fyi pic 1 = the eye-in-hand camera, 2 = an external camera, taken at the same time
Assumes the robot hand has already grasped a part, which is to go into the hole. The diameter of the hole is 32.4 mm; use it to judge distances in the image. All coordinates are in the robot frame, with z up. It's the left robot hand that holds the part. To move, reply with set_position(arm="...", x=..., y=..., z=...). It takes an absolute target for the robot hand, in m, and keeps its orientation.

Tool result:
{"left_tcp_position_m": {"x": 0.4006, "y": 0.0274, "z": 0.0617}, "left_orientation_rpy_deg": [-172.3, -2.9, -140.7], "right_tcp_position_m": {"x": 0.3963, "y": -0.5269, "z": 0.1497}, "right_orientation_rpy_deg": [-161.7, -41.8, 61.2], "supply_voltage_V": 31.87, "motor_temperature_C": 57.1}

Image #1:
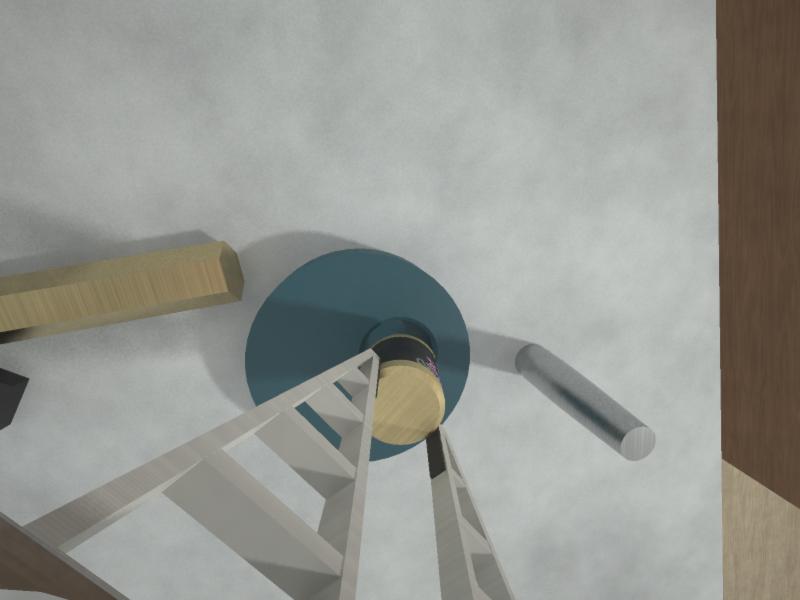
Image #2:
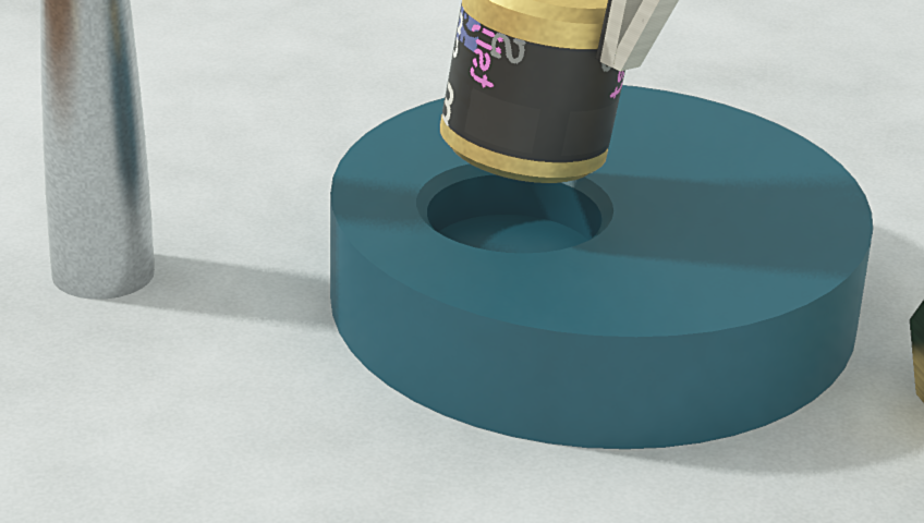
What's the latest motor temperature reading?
57.1 C
